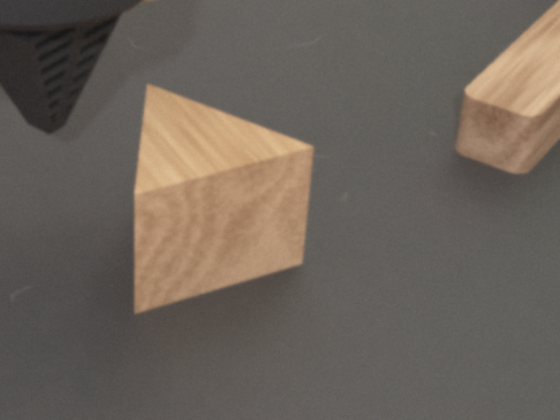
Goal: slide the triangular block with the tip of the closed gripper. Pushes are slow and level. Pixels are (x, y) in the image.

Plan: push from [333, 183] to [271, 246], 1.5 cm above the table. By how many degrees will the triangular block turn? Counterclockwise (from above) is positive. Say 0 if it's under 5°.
-51
